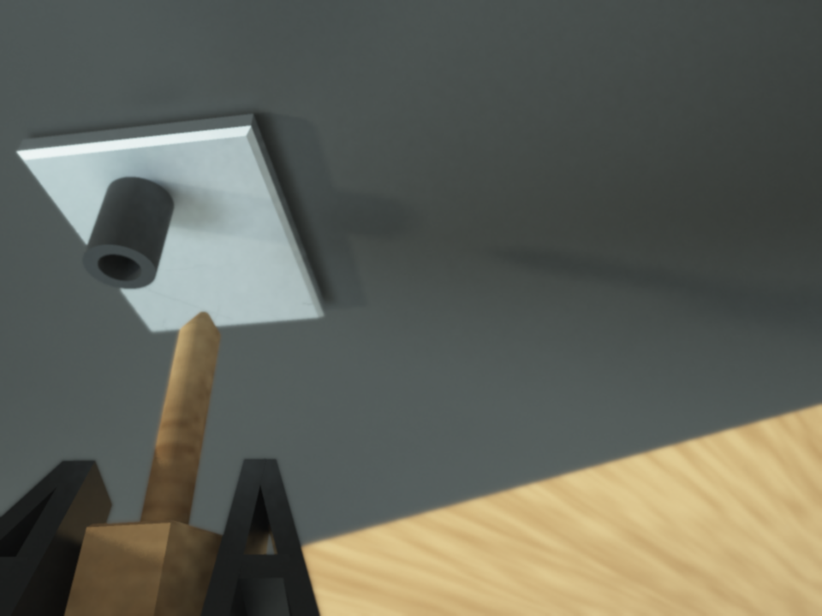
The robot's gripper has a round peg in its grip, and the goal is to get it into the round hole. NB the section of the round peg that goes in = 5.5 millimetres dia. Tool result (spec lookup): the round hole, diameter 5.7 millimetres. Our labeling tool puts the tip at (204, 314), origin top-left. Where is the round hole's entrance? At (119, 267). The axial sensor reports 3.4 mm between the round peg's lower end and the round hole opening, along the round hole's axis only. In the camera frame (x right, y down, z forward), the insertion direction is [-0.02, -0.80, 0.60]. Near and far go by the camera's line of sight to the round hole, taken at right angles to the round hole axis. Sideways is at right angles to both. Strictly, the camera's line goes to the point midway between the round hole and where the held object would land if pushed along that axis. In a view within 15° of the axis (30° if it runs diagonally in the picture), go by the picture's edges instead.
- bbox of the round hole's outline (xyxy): [97, 254, 141, 280]
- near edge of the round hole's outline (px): (121, 255)
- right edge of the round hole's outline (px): (141, 273)
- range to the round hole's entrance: 10.3 cm
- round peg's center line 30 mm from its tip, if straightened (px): (160, 525)
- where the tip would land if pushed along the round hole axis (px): (207, 295)
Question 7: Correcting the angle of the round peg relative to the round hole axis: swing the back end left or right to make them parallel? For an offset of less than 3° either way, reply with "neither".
neither
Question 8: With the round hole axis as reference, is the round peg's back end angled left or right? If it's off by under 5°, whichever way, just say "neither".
neither
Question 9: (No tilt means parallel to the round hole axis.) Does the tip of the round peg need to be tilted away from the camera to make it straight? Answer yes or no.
yes
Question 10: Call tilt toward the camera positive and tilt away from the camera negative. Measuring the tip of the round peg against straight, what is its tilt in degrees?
+2°
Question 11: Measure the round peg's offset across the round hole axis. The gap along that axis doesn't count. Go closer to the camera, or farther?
Closer.
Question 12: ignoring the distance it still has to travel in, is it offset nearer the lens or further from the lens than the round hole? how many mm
further from the lens, 2 mm
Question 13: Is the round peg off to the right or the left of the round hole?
It's off to the right.
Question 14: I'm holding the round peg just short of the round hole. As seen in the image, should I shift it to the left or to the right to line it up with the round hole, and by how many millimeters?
To the left, 12 mm
